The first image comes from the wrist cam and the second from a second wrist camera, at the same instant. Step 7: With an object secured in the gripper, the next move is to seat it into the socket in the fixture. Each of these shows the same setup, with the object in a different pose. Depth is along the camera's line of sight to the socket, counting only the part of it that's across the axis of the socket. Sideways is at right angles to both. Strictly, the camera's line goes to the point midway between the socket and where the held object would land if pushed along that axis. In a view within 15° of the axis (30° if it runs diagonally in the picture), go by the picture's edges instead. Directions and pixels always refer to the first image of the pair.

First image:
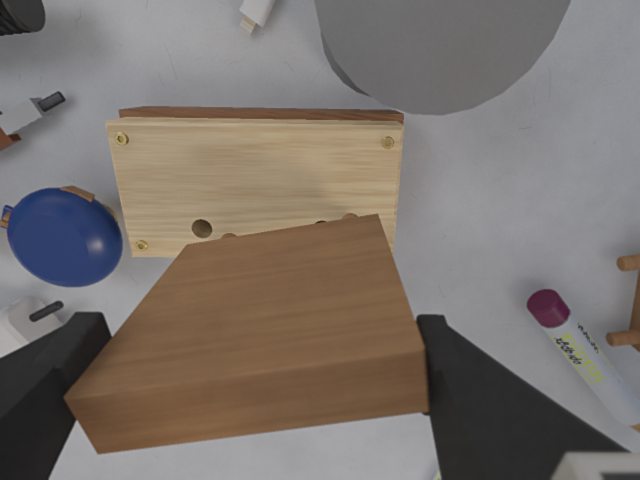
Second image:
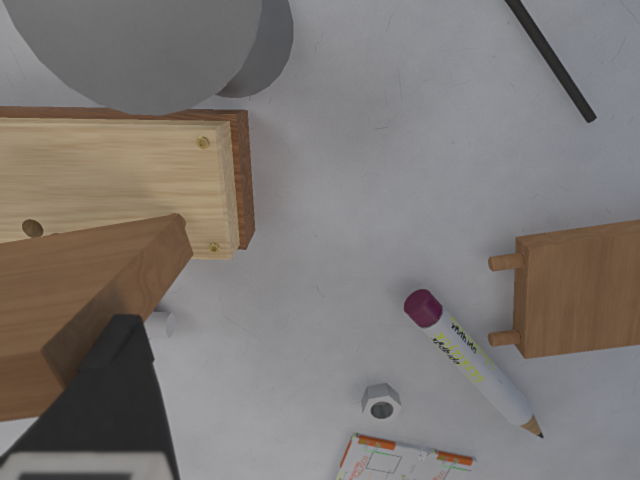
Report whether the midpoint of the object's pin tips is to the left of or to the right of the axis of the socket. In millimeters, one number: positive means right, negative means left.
9.7

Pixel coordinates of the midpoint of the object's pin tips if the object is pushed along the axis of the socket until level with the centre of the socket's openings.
[290, 228]

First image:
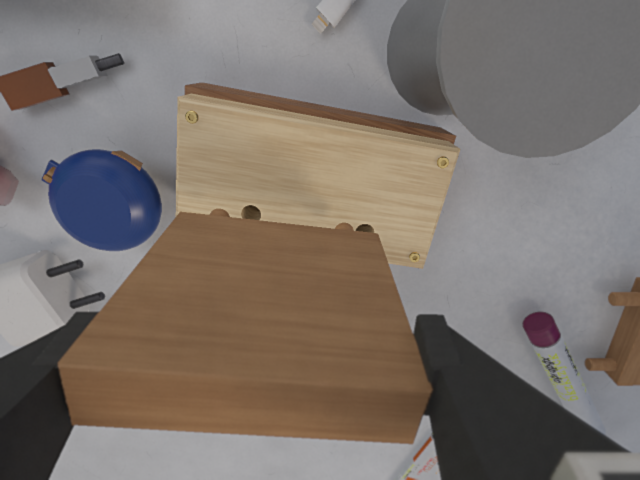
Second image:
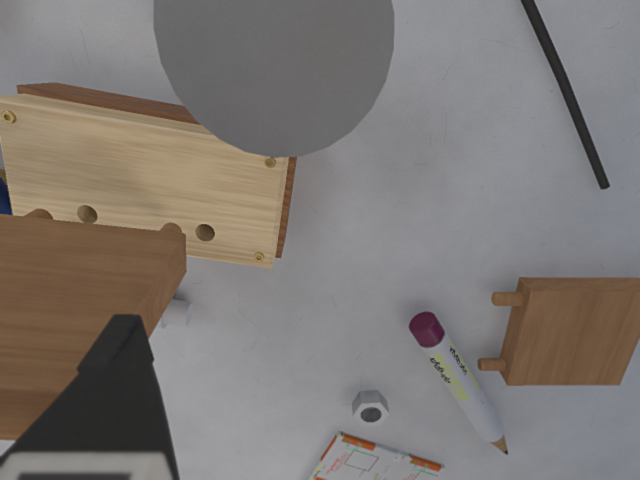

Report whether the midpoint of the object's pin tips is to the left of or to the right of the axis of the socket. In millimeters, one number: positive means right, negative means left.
-9.3

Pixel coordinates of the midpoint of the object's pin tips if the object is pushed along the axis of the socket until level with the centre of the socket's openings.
[285, 214]
